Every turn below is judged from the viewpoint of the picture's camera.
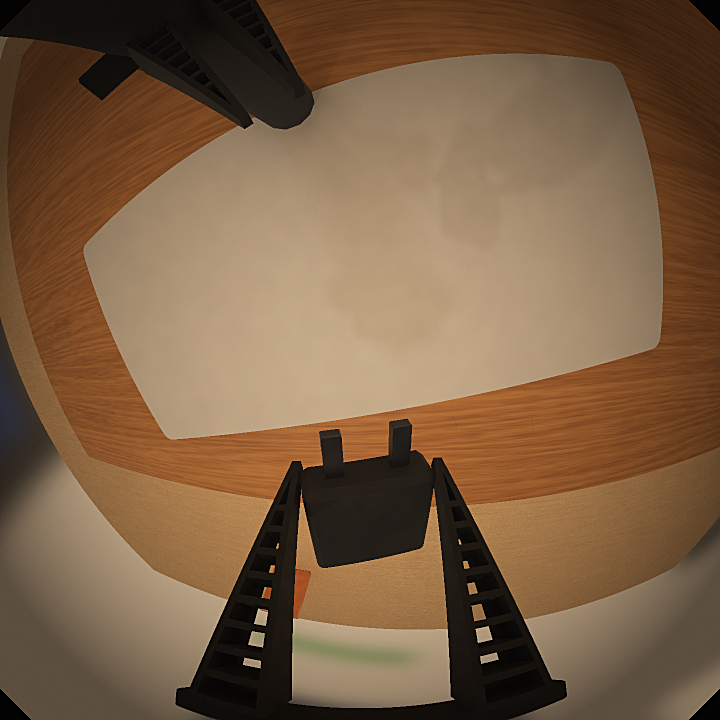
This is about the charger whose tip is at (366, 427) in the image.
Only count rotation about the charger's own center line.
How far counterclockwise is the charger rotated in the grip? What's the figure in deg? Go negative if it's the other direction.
13
